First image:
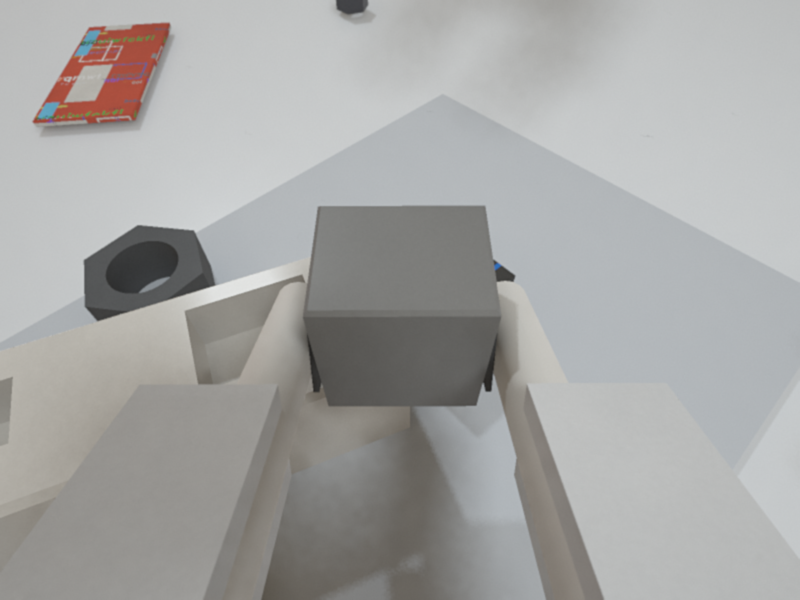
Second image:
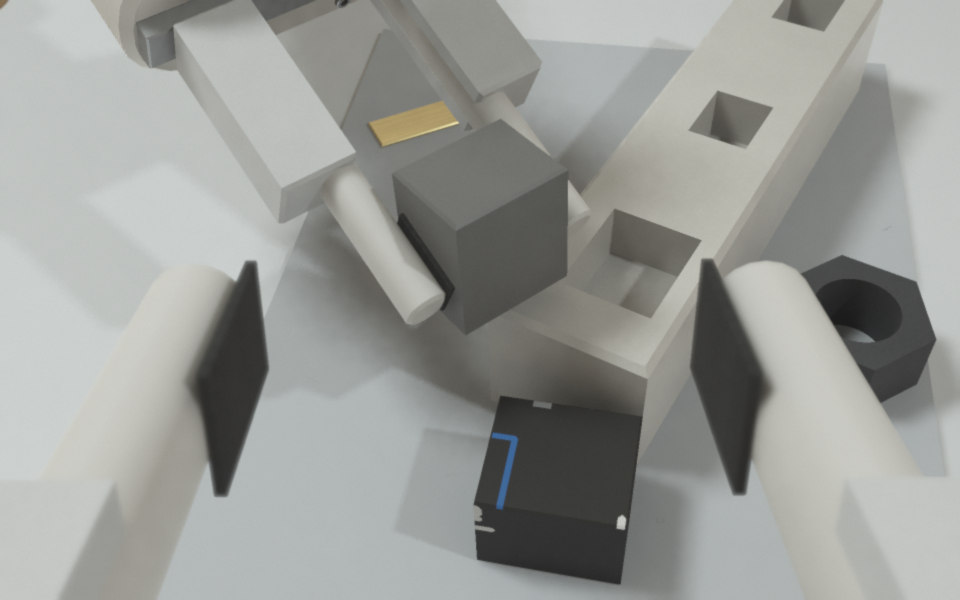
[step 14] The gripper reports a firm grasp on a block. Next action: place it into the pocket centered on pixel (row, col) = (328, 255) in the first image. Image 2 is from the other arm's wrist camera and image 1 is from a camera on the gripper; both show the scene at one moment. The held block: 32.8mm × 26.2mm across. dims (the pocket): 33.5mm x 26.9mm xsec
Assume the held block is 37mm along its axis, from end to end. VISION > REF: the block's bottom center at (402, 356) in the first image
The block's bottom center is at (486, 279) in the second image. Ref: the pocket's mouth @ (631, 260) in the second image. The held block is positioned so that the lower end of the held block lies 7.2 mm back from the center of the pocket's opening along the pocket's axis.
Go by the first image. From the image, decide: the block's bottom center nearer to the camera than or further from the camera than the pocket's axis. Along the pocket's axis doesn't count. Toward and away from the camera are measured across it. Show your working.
The first image: bottom at (402, 356), pocket at (255, 328)
The second image: bottom at (486, 279), pocket at (631, 260)
Let g be the gap along the axis, d the offset away from the first image's camera, and s the offset to the right in the first image
s ≈ 33.8 mm
In the first image it looks -19.7 mm out along the axis: 0.61 g + 0.78 d - 0.16 s = -19.7
In the second image it looks -8.4 mm out along the axis: 0.71 g - 0.32 d - 0.63 s = -8.4
Solving: g = 7.3 mm, d = -24.0 mm
Answer: nearer
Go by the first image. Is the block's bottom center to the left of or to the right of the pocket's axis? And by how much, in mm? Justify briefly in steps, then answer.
Bottom at (402, 356), pocket at (255, 328)
Gap along the axis ≈ 7.2 mm
Pushed straight in, it lands at (402, 371)
Its miss has a component of 132.3 px to the right
Scale that way ≈ 3.92 px/mm
Offset = 132.3 / 3.92 = 33.8 mm
Answer: right, 33.8 mm
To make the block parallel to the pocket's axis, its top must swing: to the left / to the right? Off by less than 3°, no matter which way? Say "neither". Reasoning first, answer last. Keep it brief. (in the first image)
Bottom at (402, 356)
30 mm back along its center line: (401, 278)
If it were straight, that would be at (400, 275)
The difference has a component of 0.5 px to the right
At about 5.16 px/mm, that's 0.5 / 5.16 = 0.1 mm
Its top leans asin(0.1 / 30) = 0° that way
Answer: neither
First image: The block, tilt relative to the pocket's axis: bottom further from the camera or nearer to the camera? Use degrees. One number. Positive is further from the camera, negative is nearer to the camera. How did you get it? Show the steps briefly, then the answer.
If it were straight, the block would be seen about 31° from end-on
It's seen about 30° from end-on
Its top leans 31 - 30 = 1° nearer to the camera, so its bottom points further from the camera
Answer: 1
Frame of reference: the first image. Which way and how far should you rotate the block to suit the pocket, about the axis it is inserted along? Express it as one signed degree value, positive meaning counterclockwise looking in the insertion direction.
+22°
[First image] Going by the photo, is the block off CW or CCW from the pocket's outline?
It's off 22° CW.
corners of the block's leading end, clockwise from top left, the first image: (340, 314), (463, 313), (472, 404), (332, 404)
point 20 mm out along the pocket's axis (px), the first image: (234, 280)
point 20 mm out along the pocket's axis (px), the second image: (637, 206)
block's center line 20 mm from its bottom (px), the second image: (482, 222)
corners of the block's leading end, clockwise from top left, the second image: (411, 280), (505, 228), (562, 277), (466, 334)
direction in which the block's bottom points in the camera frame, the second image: [0.06, 0.69, 0.73]
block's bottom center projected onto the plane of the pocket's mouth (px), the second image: (487, 297)
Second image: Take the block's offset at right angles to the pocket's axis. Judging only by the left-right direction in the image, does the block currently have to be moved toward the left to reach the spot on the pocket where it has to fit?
No
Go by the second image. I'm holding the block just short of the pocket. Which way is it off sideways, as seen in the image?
Left.
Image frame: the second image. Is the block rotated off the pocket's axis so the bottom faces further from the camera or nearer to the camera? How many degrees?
nearer, 1°
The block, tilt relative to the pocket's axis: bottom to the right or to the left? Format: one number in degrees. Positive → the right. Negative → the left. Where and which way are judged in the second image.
1
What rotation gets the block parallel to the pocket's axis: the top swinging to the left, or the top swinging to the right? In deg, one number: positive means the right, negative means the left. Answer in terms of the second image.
1
